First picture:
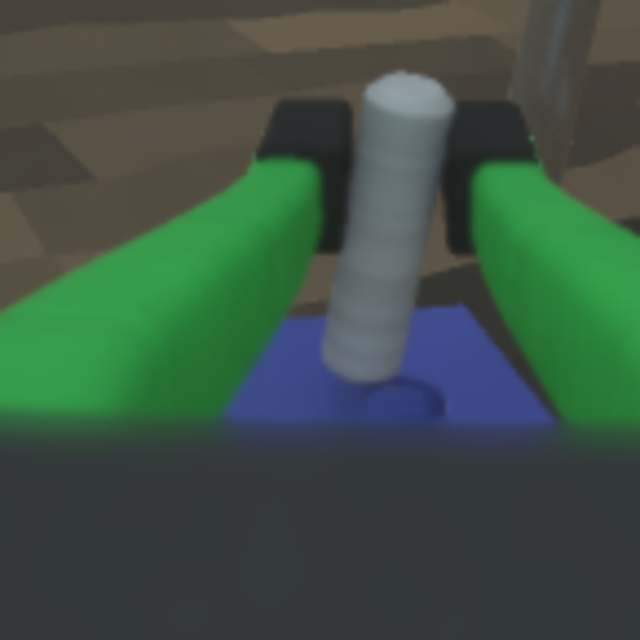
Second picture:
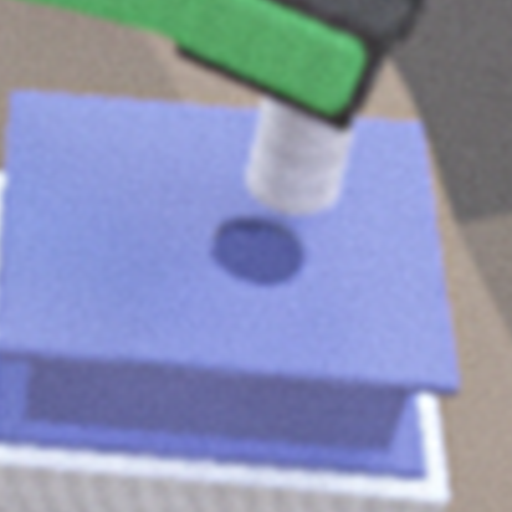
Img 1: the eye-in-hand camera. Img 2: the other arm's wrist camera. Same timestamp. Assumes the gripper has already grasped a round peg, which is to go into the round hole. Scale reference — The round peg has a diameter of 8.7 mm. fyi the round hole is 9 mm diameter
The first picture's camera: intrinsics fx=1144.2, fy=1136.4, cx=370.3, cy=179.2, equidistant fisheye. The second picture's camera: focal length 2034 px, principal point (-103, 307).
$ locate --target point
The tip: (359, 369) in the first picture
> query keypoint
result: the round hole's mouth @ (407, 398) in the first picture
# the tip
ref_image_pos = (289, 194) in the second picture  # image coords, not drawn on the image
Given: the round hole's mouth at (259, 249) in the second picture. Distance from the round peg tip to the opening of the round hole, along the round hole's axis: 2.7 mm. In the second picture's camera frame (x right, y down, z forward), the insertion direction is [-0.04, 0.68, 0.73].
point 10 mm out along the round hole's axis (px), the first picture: (423, 323)
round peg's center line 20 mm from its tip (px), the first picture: (389, 207)
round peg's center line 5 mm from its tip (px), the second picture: (298, 156)
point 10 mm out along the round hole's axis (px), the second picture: (277, 173)
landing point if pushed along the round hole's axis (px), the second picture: (284, 214)
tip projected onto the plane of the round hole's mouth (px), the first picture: (355, 388)
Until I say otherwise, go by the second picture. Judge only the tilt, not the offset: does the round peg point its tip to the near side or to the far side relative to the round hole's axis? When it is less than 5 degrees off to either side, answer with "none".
none
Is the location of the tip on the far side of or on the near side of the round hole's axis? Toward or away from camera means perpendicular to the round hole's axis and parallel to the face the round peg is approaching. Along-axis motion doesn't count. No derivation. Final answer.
far side
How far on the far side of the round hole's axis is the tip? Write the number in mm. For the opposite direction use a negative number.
+5.5
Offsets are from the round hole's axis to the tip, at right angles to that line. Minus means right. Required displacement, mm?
1.5 mm
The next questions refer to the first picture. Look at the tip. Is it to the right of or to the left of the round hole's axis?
left
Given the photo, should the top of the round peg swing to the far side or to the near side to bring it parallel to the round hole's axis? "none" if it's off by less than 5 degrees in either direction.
none
